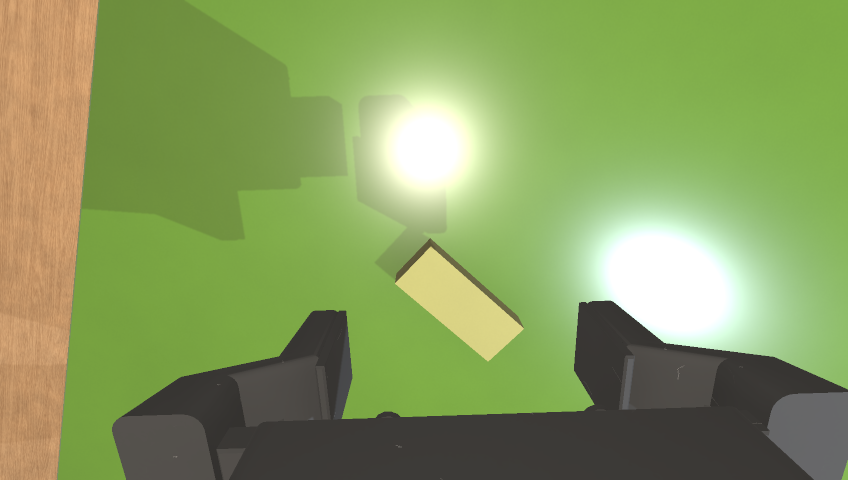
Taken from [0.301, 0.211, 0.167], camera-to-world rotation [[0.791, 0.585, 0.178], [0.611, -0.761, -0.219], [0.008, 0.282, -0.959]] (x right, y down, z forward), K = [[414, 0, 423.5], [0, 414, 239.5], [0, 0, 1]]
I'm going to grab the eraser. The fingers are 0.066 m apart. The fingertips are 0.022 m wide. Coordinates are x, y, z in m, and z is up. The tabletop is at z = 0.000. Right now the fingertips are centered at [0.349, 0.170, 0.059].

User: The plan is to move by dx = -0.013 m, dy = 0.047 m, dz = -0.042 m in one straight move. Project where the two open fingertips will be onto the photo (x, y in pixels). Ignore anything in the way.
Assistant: [414, 170] and [597, 164]

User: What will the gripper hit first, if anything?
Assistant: Nothing

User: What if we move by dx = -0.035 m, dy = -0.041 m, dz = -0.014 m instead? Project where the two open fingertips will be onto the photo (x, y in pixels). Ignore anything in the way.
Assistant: [198, 350] and [397, 343]

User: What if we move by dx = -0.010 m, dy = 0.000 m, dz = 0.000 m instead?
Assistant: [320, 324] and [549, 317]

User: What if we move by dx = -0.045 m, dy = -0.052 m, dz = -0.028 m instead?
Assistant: [180, 337] and [360, 331]

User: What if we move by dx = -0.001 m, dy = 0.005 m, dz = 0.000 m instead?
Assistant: [356, 332] and [585, 324]

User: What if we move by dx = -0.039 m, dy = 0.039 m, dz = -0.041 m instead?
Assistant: [339, 144] and [528, 137]

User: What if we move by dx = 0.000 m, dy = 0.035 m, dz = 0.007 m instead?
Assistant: [423, 261] and [680, 252]

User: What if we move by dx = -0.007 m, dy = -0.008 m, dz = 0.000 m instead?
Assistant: [315, 350] and [540, 342]
